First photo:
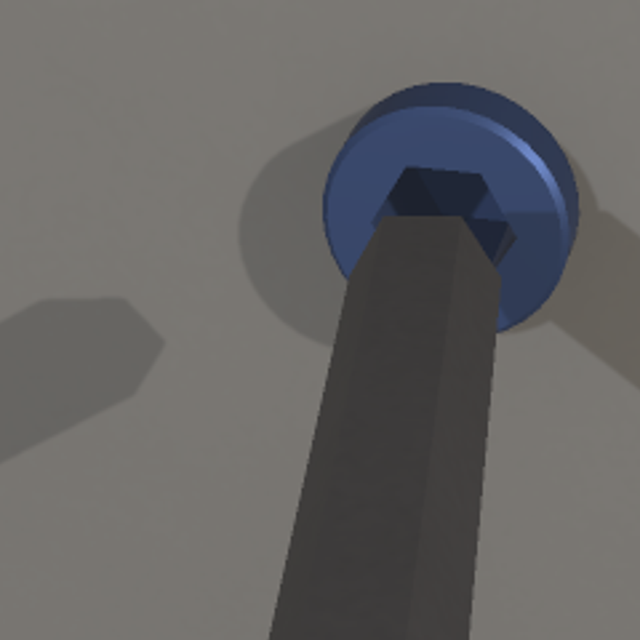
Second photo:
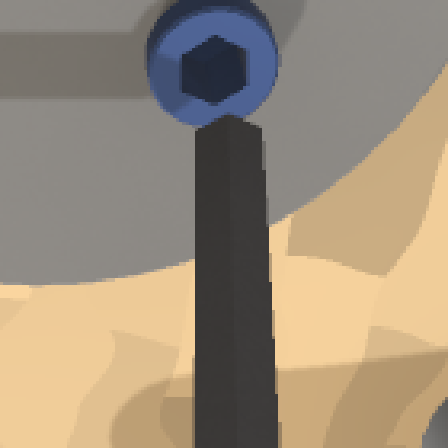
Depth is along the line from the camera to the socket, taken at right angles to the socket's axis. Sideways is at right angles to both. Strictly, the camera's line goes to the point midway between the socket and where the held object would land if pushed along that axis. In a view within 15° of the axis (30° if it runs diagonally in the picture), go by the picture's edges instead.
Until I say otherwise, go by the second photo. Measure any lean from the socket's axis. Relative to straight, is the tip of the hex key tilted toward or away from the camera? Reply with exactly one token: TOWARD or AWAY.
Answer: TOWARD
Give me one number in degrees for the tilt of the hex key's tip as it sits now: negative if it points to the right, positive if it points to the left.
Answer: -8°
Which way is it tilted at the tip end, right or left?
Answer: right
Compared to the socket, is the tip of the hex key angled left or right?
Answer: Right.
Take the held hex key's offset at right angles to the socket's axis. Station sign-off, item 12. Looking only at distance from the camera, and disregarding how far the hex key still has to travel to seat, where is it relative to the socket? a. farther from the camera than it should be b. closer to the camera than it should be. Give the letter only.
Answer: a
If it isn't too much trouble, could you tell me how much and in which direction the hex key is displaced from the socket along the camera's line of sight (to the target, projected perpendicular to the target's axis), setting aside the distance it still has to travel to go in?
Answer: 2.6 mm away from the camera
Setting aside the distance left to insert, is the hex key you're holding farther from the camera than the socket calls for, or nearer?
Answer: Farther
